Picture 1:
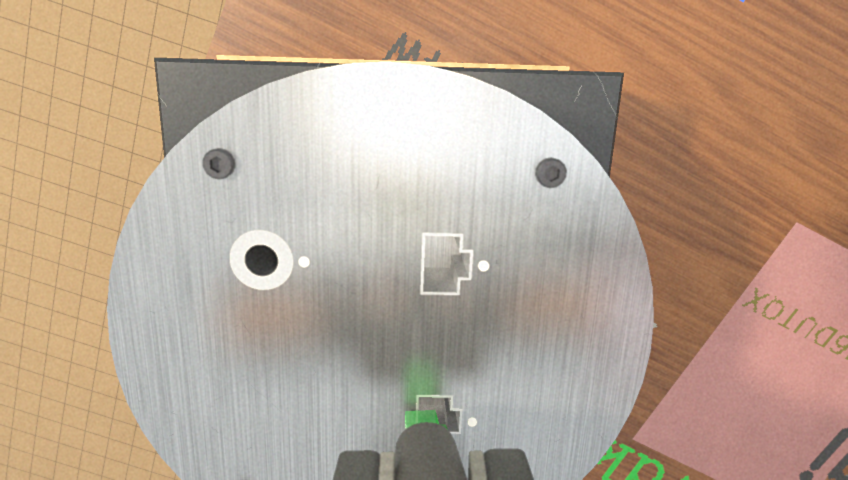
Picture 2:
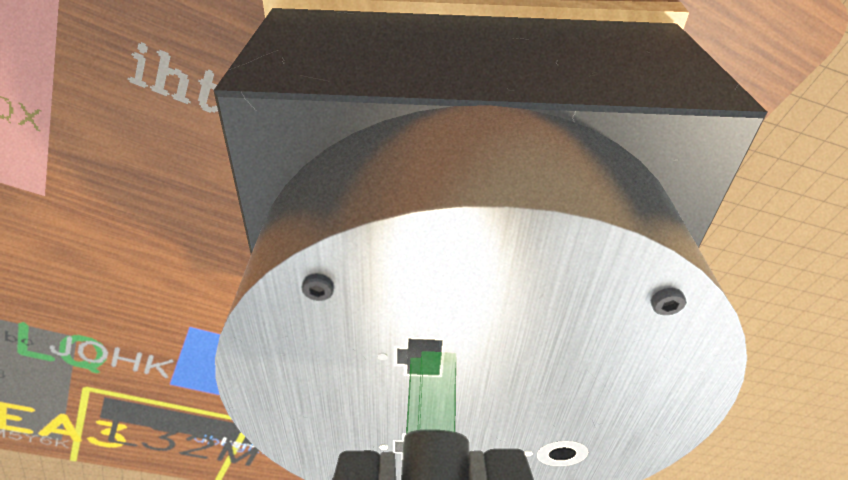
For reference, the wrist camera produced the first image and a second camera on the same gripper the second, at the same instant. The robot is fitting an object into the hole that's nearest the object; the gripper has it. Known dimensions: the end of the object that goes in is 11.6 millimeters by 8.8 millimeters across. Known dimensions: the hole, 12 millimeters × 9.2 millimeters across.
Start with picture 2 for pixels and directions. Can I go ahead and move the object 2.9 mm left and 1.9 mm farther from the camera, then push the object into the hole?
Not yet. Swing the object's tail end 2 degrees right and 15 degrees closer to the camera, pivoting on its tip. Roll it 3 degrees clockwise, as seen from its tail end. Then make that move, and push it straight in.
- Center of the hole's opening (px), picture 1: x=433, y=420
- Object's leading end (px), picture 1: x=420, y=436
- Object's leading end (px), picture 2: x=438, y=362
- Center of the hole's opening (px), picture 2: x=424, y=357
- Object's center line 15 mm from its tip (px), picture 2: x=436, y=441
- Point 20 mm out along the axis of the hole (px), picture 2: x=422, y=450
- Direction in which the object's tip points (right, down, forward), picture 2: [0.06, -0.83, 0.56]
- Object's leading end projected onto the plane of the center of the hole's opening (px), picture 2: x=438, y=351
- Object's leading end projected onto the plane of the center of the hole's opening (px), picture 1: x=420, y=428
